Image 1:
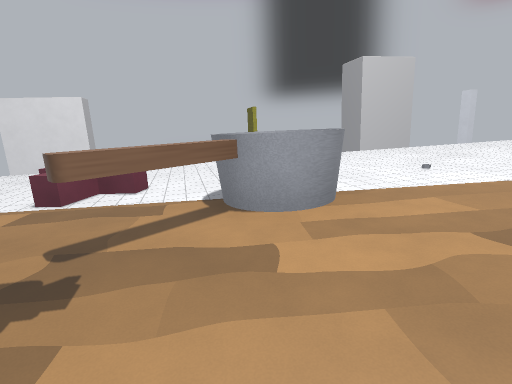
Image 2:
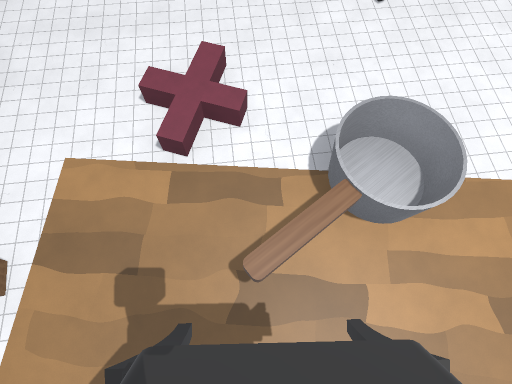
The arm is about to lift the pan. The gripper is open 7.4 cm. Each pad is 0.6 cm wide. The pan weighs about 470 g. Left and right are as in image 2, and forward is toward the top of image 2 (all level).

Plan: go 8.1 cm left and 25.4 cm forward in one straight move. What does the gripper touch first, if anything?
Nothing
